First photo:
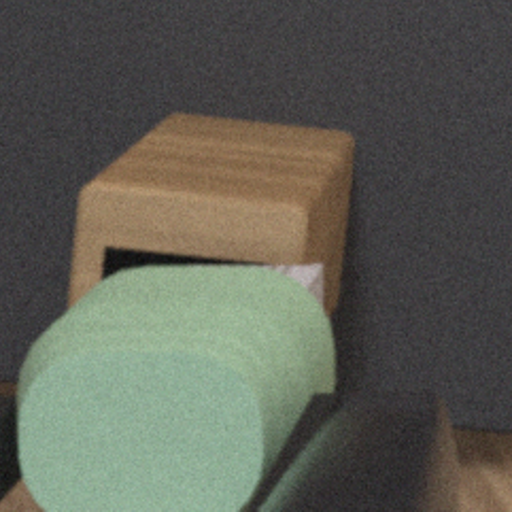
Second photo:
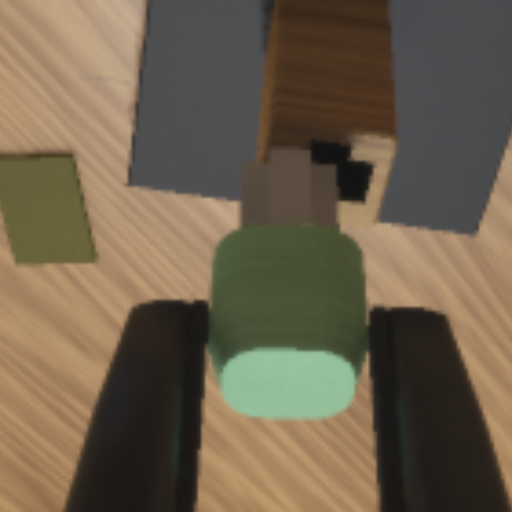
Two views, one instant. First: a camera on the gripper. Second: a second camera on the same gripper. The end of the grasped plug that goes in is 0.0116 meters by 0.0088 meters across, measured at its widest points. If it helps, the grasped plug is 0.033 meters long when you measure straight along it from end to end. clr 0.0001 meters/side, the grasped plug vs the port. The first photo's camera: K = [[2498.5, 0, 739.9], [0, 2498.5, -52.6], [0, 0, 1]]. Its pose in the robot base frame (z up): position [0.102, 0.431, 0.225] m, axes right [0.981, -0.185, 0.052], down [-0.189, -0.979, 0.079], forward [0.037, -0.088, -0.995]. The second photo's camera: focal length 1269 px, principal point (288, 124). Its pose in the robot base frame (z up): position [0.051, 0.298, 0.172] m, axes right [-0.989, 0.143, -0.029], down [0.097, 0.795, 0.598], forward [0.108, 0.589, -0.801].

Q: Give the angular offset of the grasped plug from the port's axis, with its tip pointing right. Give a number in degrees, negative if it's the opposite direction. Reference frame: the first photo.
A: 2

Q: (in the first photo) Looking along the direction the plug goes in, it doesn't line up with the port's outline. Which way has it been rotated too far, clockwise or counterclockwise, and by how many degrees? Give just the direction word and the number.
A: counterclockwise 7

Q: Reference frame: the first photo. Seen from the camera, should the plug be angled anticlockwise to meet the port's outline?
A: No

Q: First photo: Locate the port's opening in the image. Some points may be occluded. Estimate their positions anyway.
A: (182, 301)

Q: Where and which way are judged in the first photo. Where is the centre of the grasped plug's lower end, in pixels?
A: (242, 310)

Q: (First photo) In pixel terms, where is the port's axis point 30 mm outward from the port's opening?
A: (97, 412)

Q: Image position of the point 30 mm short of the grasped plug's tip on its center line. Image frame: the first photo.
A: (153, 426)

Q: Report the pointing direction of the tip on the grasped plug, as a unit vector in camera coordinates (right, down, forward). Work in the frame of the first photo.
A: [-0.02, -0.08, 1.00]

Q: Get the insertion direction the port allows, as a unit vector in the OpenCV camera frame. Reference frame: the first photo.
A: [-0.05, -0.08, 1.00]

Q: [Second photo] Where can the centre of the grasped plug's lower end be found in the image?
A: (288, 182)

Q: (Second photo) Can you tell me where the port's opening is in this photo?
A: (323, 177)

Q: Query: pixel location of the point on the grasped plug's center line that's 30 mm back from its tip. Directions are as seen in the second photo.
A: (288, 361)

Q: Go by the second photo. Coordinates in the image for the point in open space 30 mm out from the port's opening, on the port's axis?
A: (321, 353)

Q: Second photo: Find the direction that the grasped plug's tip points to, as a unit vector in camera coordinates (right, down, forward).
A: [0.00, -0.60, 0.80]

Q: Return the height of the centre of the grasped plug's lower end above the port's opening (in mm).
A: 1.7 mm

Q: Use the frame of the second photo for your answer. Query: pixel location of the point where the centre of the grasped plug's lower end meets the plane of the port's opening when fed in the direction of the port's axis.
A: (288, 173)

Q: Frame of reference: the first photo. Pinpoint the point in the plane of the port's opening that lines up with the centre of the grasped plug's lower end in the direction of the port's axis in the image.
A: (245, 305)
